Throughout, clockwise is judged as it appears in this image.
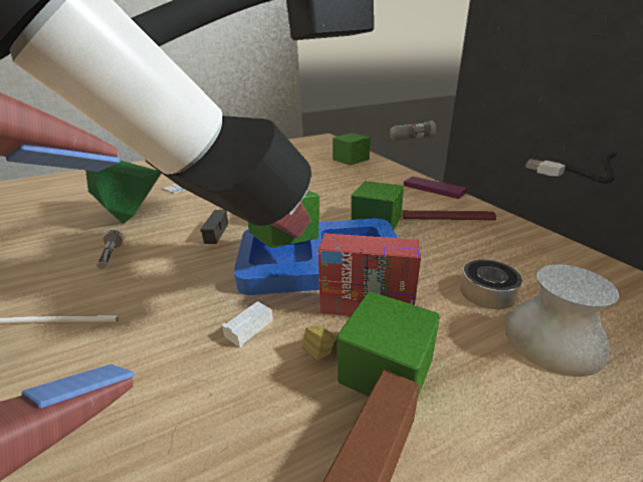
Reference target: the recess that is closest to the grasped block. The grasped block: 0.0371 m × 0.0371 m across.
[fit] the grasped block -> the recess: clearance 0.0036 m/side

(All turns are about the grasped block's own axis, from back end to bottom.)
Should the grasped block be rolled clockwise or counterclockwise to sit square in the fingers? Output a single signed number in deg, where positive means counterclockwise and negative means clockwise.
7
